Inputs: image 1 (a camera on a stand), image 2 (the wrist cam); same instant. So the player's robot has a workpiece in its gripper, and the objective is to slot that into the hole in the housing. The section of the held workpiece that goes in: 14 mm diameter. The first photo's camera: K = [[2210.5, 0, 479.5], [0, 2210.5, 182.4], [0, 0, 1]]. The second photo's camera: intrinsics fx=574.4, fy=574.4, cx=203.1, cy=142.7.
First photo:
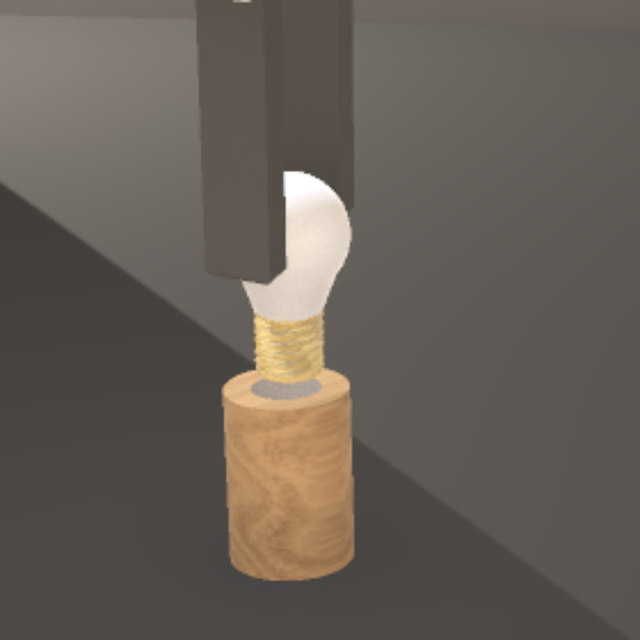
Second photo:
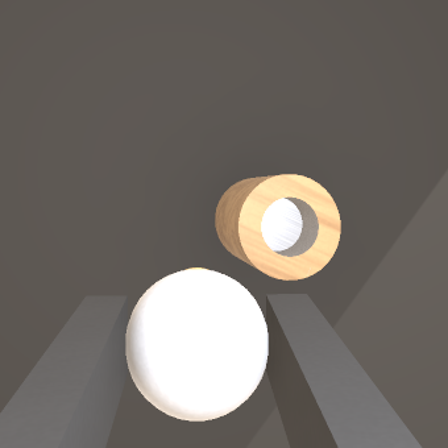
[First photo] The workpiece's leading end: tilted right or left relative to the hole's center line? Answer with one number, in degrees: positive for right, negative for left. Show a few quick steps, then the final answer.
Leading end at (289, 368)
30 mm back along its center line: (287, 232)
If it were straight, that would be at (284, 224)
The difference has a component of 2.4 px right
At about 5.13 px/mm, that's 2.4 / 5.13 = 0.5 mm
Its back end leans asin(0.5 / 30) = 1° that way, so its leading end points left
Answer: -1
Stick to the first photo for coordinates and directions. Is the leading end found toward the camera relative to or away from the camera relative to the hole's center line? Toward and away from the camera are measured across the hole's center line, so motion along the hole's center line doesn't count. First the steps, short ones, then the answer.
The first photo: leading end at (289, 368), hole at (286, 387)
The second photo: leading end at (196, 296), hole at (290, 226)
Let g be the gap along the axis, d the offset away from the first photo's camera, and s the offset to the right in the first photo
s ≈ 0.9 mm
In the first photo it looks 3.8 mm out along the axis: 0.94 g + 0.35 d = 3.8
In the second photo it looks -17.4 mm out along the axis: 0.29 g + 0.74 d + 0.61 s = -17.4
Solving: g = 15.3 mm, d = -30.3 mm
Answer: toward
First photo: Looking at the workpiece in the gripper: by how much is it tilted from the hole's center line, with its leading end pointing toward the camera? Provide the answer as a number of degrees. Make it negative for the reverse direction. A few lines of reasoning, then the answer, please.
Leading end at (289, 368)
30 mm back along its center line: (287, 232)
If it were straight, that would be at (284, 224)
The difference has a component of 6.2 px toward the camera
At about 1.43 px/mm, that's 6.2 / 1.43 = 4.3 mm
Its back end leans asin(4.3 / 30) = 8° that way, so its leading end points away from the camera
Answer: -8
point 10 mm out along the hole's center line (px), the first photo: (284, 343)
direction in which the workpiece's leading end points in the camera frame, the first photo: [-0.02, 0.92, 0.40]
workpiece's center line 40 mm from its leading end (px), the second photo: (197, 364)
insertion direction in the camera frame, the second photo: [-0.13, 0.08, 0.99]
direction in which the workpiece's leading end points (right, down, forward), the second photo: [-0.01, 0.00, 1.00]
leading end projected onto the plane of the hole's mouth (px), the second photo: (189, 286)
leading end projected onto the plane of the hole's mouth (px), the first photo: (292, 438)
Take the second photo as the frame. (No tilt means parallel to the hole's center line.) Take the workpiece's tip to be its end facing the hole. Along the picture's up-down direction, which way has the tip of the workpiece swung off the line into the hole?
Upward
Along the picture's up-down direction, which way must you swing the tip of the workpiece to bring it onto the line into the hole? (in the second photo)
Downward
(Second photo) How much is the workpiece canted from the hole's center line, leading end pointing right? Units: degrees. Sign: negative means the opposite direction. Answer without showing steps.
7
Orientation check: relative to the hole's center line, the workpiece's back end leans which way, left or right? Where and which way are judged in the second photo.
left
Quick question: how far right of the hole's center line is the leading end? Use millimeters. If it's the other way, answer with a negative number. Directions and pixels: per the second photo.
-26.2
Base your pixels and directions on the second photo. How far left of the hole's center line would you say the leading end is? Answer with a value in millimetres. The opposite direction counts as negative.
26.2
